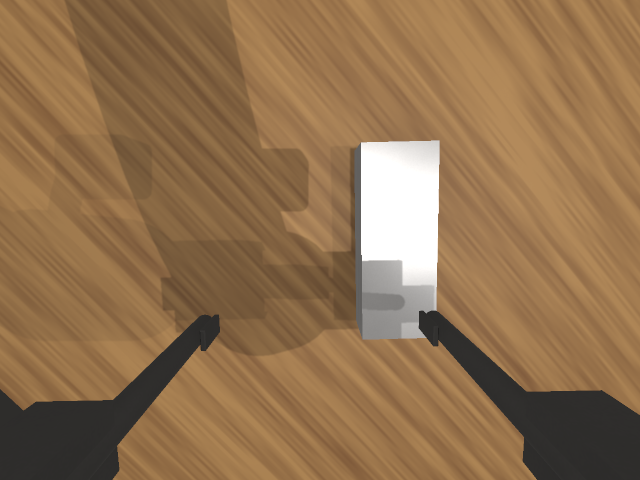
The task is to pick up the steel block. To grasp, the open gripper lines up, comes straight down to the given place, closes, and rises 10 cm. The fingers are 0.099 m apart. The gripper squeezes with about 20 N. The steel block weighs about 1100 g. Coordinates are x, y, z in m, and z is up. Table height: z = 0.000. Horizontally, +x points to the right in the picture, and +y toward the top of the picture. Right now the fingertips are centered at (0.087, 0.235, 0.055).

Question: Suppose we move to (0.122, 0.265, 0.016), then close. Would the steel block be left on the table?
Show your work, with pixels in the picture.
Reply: Open fingertips: (295, 251) and (457, 248)
Their height above the table: 0.016 m
Way in: clear.
The fingers overlap it by 0.014 m from their tips.
Width at the pads: 0.042 m
Once gripped, the pads press on it head-on.
Weight: about 1100 g
Center of mass: (393, 240), 0.006 m horizontally from the middle of where it's gripped
The pads can hold that.
Answer: No
